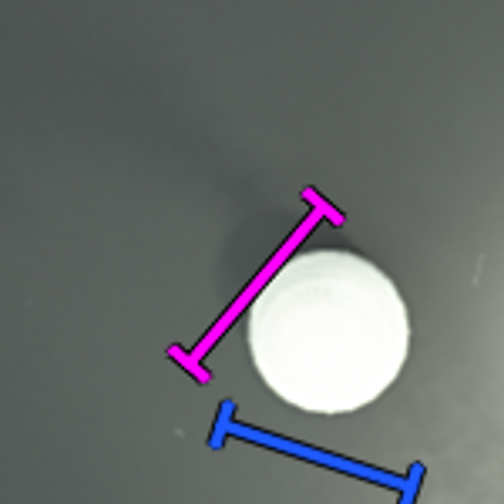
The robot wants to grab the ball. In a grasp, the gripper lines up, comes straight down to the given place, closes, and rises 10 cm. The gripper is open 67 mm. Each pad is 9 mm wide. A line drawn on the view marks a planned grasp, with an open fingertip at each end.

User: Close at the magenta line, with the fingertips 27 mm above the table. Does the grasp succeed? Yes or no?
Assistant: No
